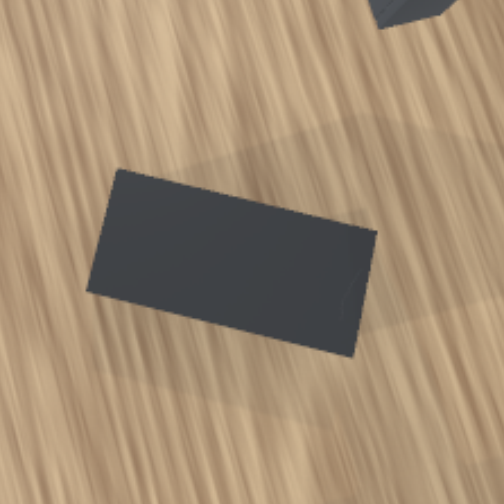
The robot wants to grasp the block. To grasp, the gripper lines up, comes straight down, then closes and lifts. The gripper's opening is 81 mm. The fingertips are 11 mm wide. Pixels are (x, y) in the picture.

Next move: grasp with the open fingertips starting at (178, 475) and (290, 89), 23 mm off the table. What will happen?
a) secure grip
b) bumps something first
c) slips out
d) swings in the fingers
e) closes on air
a
